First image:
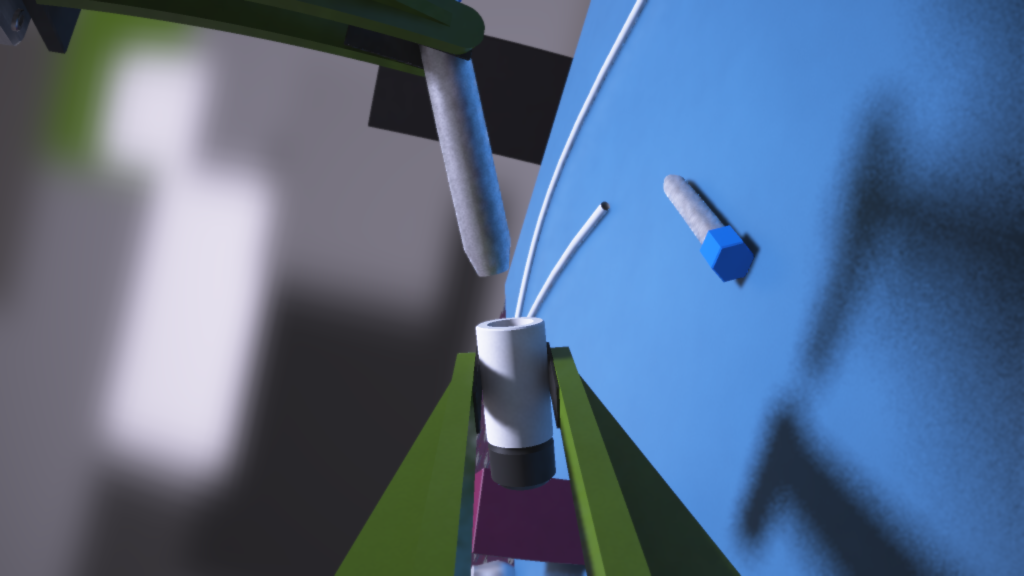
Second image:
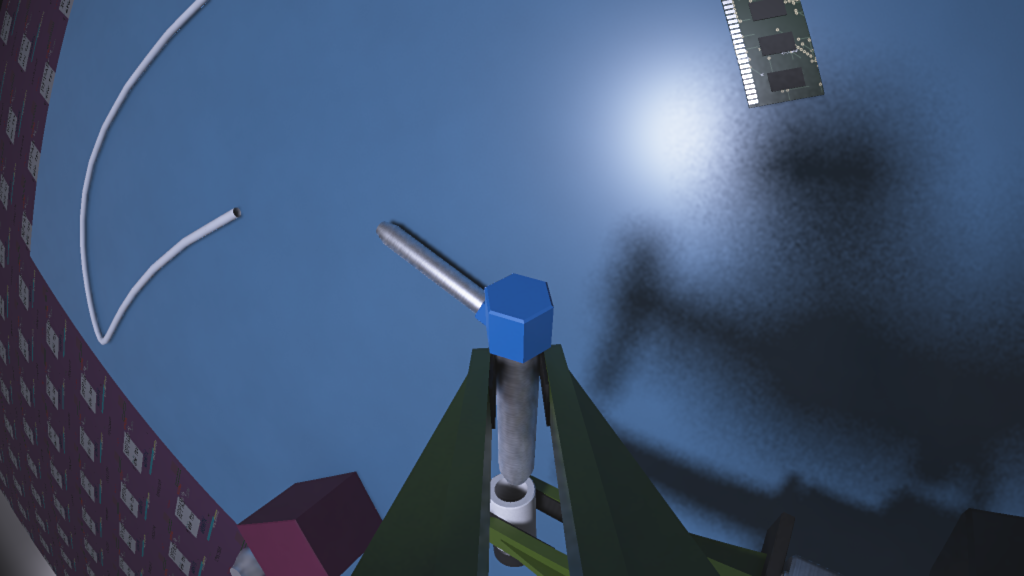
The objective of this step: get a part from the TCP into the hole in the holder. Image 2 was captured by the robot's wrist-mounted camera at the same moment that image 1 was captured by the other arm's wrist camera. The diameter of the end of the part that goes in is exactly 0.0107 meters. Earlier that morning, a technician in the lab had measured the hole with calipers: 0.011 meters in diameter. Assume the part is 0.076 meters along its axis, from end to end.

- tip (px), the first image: [493, 272]
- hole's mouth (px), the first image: [510, 322]
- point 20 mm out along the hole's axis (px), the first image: [502, 237]
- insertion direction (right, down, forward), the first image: [0.09, 0.99, 0.10]
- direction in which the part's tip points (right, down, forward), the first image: [0.21, 0.95, 0.21]
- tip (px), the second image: [516, 475]
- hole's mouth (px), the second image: [511, 489]
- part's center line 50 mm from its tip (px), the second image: [517, 374]
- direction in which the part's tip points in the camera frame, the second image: [0.00, 0.74, 0.67]
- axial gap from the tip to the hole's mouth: 12.5 mm
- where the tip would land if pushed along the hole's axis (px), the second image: [517, 499]
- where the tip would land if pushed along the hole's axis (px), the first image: [498, 326]

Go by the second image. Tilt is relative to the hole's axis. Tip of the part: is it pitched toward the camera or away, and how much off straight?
Away, 10°

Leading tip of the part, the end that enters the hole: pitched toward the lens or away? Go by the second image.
Away

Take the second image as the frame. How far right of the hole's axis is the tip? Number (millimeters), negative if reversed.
2.0

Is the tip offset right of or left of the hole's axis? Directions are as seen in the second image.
right

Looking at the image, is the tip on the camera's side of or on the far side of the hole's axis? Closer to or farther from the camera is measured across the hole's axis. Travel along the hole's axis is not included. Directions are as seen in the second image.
camera's side

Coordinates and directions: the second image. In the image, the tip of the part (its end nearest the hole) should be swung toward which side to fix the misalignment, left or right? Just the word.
right

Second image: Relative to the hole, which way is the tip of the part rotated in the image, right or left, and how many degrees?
Left, 2 degrees

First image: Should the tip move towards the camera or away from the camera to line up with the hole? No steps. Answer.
away
